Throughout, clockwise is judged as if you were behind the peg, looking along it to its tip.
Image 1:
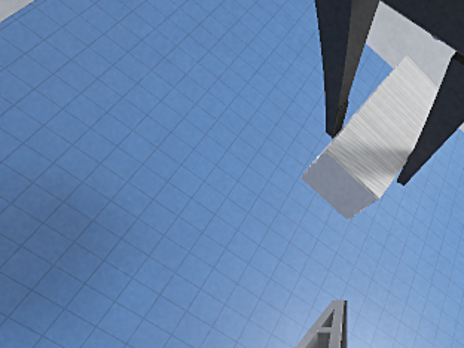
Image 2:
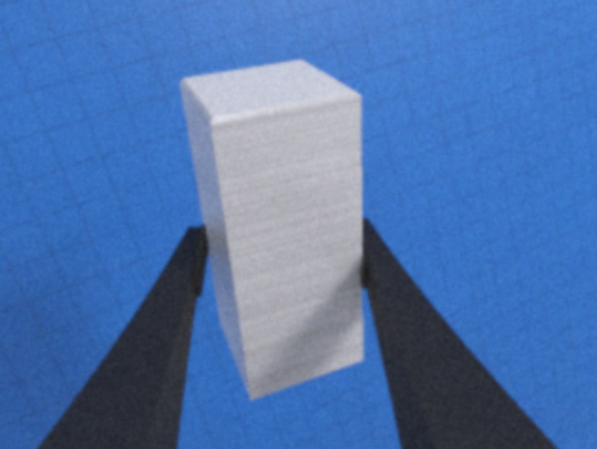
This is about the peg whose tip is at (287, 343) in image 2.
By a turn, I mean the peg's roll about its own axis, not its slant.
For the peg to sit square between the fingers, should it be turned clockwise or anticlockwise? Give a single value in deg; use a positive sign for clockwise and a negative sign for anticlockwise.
18
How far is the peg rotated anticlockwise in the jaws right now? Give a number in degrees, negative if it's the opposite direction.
18
